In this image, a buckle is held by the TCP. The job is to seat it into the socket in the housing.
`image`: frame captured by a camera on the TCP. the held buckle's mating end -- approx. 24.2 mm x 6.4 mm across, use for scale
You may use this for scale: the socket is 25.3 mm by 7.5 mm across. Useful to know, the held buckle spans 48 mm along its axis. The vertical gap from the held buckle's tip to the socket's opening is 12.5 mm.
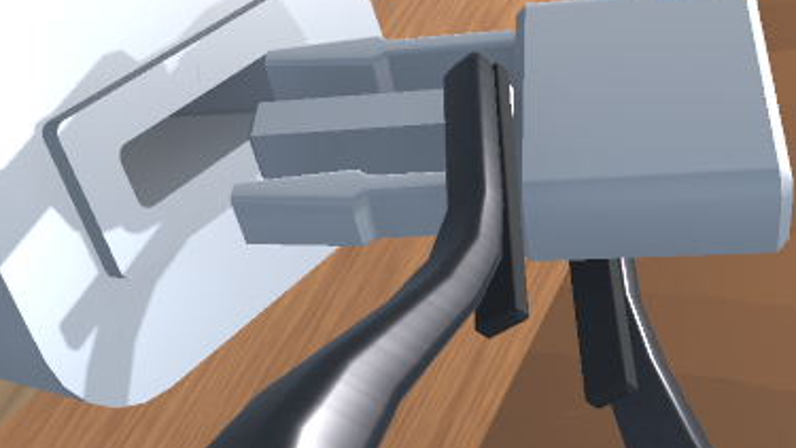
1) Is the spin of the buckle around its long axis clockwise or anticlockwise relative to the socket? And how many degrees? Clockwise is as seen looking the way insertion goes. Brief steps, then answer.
Across its tip, its midline runs from (249, 119) to (265, 165)
Matched to the socket, that would run from (252, 113) to (263, 171)
So it's rolled about 17° anticlockwise
So: 17° anticlockwise
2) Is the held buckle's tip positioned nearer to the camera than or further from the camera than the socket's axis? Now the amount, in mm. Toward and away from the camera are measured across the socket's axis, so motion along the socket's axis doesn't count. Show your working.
Tip at (257, 142), socket at (212, 126)
Gap along the axis ≈ 12.5 mm
Pushed straight in, it lands at (180, 144)
Its miss has a component of 32.4 px nearer to the camera
Scale that way ≈ 7.22 px/mm
Offset = 32.4 / 7.22 = 4.5 mm
So: 4.5 mm nearer
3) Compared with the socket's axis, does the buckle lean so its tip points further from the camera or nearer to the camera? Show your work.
If it were straight, the buckle would be seen about 42° from end-on
It's seen about 73° from end-on
Its tail end leans 73 - 42 = 31° further from the camera, so its tip points nearer to the camera
So: nearer
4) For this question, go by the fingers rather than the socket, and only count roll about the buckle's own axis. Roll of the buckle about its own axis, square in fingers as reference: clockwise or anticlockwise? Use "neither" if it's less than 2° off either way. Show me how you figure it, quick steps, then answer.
Across its tip, its midline runs from (249, 119) to (265, 165)
Square in the fingers, that would run from (249, 121) to (266, 163)
So it's rolled about 5° clockwise
So: clockwise
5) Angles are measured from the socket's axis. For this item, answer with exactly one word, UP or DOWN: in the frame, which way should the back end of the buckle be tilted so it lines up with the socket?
DOWN
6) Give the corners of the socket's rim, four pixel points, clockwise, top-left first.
(114, 149), (275, 47), (297, 106), (143, 213)
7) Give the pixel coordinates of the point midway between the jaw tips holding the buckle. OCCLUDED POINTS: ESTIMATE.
(532, 113)
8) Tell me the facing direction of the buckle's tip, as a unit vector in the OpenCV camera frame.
[-0.97, 0.05, 0.26]
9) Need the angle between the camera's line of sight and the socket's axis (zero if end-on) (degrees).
39
